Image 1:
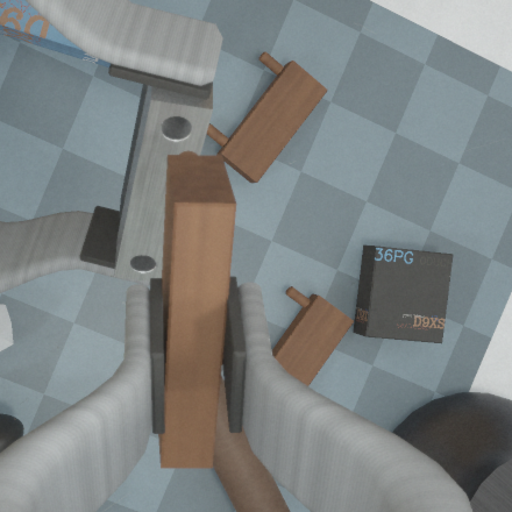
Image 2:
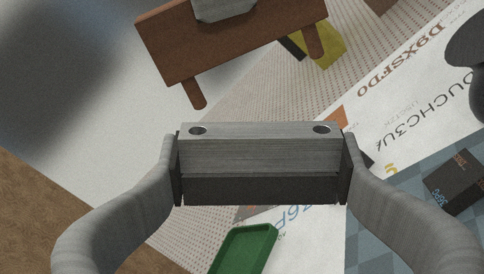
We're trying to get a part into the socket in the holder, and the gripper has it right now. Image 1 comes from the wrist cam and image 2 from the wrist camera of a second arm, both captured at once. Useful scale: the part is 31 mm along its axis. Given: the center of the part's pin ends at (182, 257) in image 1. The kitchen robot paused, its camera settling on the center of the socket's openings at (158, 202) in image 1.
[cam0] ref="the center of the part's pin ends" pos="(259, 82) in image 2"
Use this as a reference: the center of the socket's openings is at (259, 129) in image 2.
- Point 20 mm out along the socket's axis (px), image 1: (154, 279)
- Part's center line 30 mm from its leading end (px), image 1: (194, 344)
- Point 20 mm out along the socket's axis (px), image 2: (260, 68)
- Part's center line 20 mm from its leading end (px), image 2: (233, 21)
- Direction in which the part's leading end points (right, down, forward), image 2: [0.38, 0.81, 0.45]
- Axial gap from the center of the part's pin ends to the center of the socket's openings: 13.8 mm
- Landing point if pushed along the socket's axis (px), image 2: (258, 122)
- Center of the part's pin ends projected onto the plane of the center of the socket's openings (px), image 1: (182, 205)
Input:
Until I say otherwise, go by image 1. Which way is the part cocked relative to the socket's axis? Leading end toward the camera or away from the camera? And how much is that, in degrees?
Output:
Away, 21 degrees
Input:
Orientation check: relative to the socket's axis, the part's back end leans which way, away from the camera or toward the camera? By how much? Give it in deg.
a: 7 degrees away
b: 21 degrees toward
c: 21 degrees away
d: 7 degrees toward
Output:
b
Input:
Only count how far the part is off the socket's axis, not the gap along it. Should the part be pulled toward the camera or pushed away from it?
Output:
pulled
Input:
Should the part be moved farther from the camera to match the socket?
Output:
No
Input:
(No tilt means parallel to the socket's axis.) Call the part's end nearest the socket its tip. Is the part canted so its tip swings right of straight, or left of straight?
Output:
Left
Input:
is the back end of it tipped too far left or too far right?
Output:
right
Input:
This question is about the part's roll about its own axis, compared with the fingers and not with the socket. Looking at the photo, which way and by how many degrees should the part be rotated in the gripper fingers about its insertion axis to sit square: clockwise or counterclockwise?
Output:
counterclockwise, 3°
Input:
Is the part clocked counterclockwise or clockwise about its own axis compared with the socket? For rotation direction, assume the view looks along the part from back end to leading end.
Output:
Counterclockwise
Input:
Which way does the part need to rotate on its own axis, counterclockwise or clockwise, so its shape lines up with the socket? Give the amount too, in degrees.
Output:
Clockwise, 8 degrees
